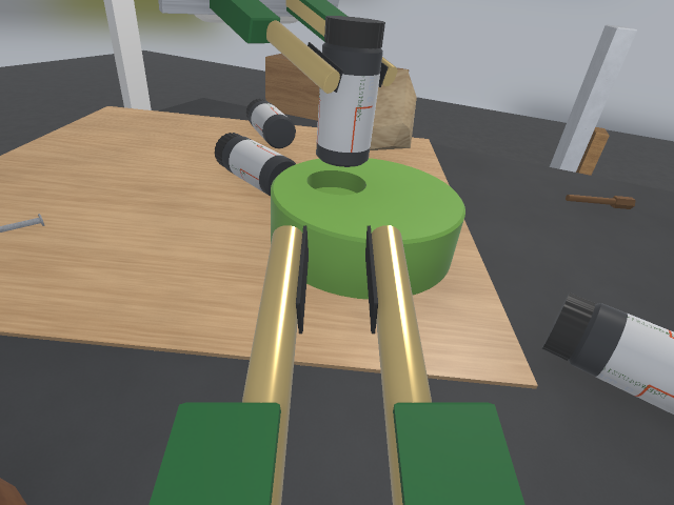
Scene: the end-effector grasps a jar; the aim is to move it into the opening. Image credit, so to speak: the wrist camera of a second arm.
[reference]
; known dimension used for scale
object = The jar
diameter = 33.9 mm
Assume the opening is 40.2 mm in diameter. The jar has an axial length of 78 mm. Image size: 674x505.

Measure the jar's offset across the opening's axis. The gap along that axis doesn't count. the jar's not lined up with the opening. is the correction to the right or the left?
to the left

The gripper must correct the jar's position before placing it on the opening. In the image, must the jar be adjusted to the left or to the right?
To the left

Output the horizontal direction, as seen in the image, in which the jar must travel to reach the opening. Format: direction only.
left
